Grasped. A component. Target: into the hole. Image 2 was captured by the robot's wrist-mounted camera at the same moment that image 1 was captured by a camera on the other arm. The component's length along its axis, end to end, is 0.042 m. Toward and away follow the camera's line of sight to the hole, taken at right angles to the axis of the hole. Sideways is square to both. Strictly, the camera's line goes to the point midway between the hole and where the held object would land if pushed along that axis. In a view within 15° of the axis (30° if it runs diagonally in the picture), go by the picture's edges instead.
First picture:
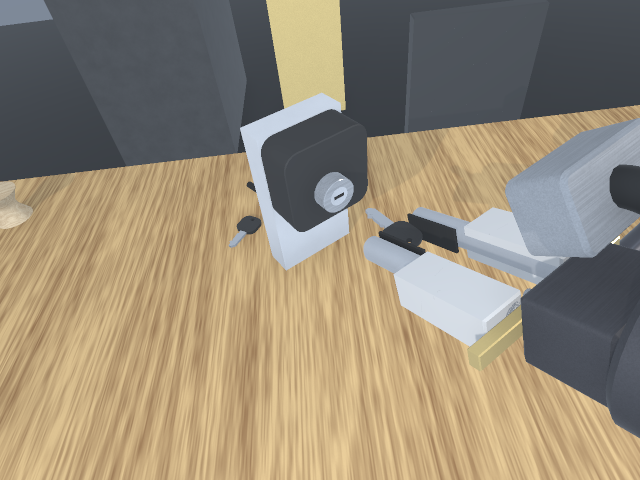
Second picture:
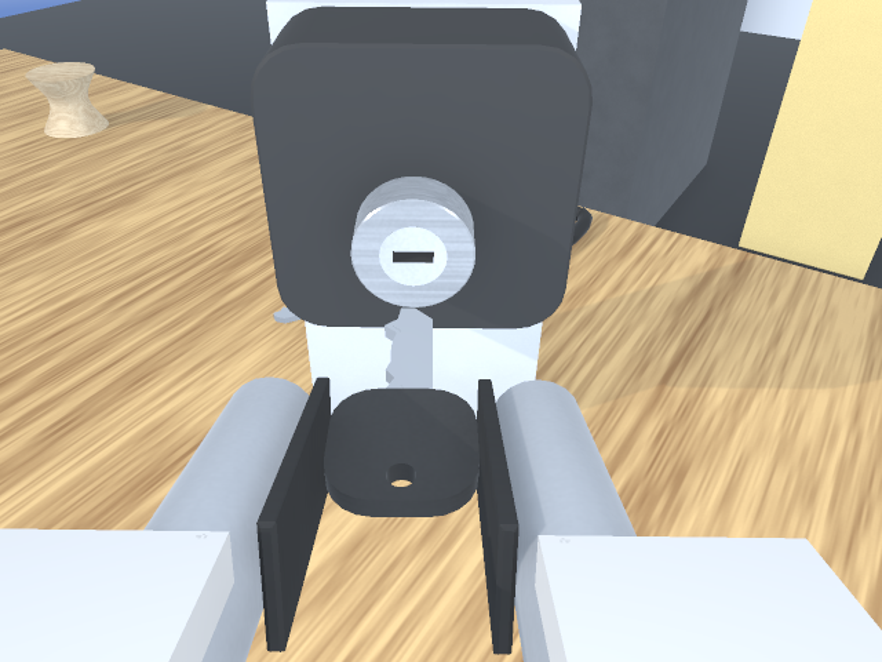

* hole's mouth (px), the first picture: x=339, y=196
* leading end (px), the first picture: x=366, y=210
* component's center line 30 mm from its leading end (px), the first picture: x=400, y=235
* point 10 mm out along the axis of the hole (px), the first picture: x=348, y=203
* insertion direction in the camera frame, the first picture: [-0.59, -0.53, 0.61]
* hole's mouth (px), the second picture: x=413, y=257
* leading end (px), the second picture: x=408, y=314
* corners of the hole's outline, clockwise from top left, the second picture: x=392, y=251, x=433, y=251, x=433, y=263, x=392, y=262
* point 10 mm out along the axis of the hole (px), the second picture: x=411, y=283
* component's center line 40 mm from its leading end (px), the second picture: x=400, y=498
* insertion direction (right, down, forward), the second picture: [0.01, -0.61, 0.80]
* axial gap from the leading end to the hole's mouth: 29 mm
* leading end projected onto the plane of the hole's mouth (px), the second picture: x=413, y=232
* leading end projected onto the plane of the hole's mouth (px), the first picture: x=338, y=189
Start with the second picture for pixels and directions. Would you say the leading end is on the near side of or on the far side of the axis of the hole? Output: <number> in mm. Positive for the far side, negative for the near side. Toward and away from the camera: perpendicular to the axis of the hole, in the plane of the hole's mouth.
-6
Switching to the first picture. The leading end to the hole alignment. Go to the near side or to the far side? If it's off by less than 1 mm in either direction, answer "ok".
far side
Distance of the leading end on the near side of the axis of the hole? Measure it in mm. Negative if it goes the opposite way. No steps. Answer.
5
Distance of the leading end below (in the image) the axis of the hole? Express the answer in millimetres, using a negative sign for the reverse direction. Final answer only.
-4
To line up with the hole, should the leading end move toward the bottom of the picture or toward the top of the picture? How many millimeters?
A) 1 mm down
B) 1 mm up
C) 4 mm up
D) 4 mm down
D
